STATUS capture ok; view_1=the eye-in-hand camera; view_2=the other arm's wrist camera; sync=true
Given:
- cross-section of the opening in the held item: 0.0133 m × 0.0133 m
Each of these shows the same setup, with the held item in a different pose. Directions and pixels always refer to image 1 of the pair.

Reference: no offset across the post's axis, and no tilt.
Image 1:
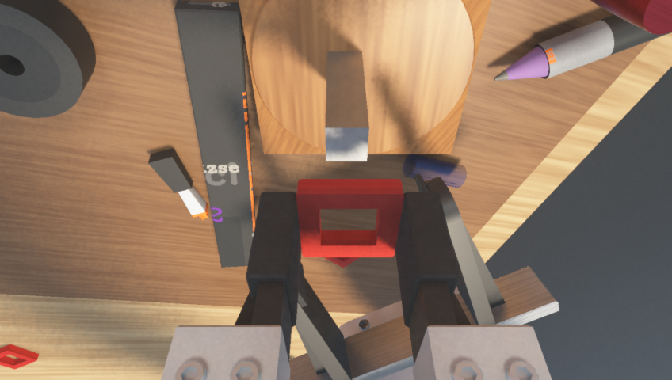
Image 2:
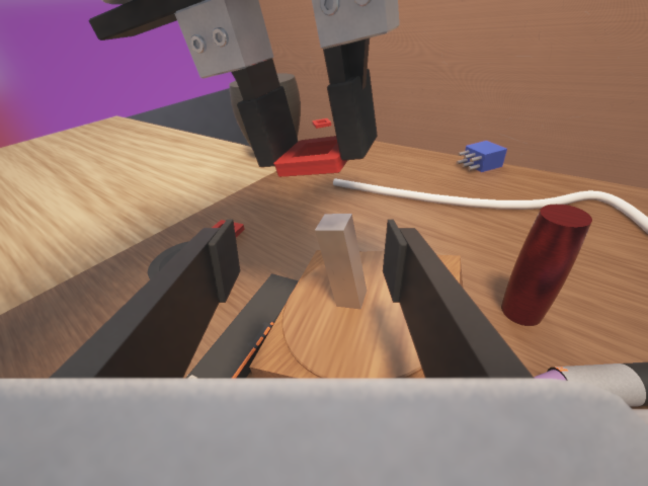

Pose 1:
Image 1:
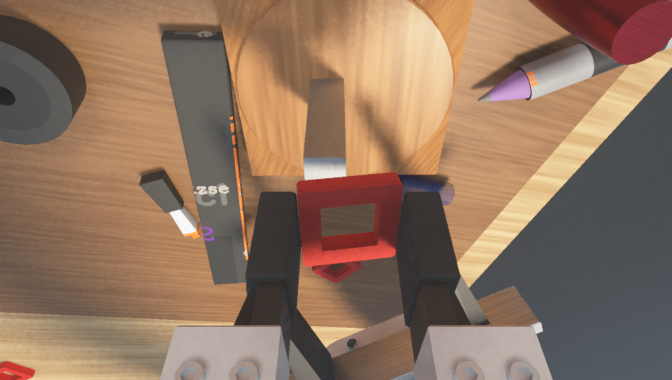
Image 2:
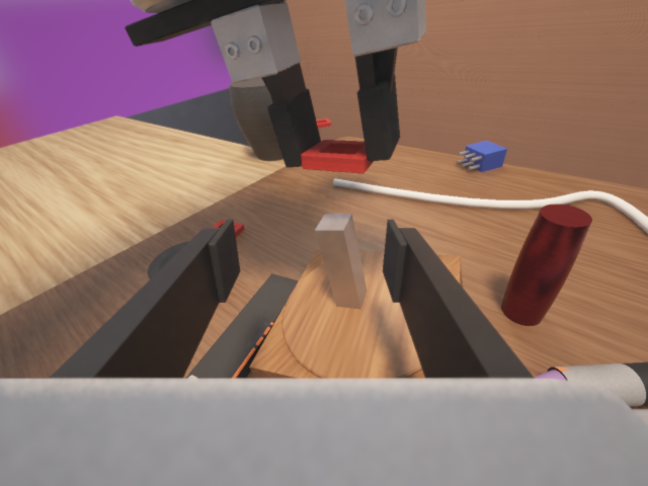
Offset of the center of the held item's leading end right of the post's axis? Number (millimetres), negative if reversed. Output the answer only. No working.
5.7

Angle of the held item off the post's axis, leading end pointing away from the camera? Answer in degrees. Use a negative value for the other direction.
6.5

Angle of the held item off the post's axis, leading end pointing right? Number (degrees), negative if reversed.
-8.1

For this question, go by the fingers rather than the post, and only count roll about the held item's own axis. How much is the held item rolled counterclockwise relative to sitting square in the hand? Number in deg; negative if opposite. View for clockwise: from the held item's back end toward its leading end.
0.5

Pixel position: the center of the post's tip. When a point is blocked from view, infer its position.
(325, 173)

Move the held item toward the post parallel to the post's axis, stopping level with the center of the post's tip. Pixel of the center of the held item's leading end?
(345, 155)

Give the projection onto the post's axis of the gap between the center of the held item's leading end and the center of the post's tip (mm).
21.7 mm
